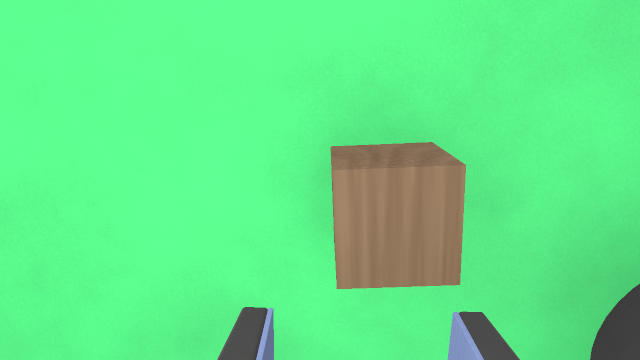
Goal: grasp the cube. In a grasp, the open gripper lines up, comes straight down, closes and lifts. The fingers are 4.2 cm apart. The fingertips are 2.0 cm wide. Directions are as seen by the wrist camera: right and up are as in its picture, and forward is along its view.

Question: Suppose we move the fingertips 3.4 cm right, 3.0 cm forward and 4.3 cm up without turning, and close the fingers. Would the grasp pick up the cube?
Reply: No.

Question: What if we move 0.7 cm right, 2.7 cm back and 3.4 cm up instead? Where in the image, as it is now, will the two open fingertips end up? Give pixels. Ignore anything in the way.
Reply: [294, 215] and [533, 219]

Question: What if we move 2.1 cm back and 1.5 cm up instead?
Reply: [261, 310] and [482, 315]
